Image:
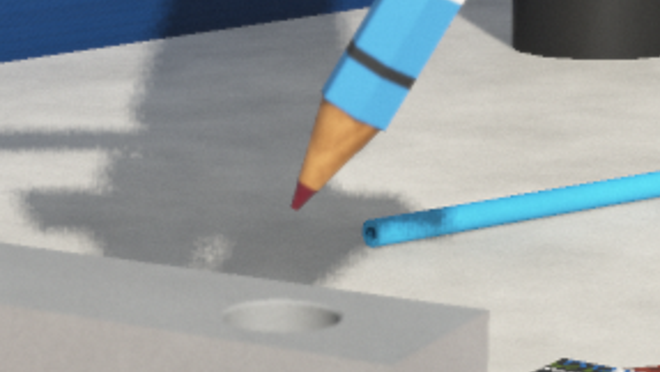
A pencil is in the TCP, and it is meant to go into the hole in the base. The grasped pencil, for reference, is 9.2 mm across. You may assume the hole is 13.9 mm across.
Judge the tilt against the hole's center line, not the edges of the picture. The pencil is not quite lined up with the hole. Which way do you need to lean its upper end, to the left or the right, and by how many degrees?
To the left, 30°

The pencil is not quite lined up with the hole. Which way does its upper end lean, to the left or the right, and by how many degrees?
To the right, 30°

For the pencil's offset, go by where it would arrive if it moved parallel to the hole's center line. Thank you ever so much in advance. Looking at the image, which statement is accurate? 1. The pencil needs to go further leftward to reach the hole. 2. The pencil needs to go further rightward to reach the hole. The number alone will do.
1

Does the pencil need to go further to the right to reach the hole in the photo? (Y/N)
N

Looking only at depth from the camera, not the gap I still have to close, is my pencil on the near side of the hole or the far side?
It's on the near side.

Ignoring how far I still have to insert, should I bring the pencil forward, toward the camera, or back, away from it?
I should bring it back.
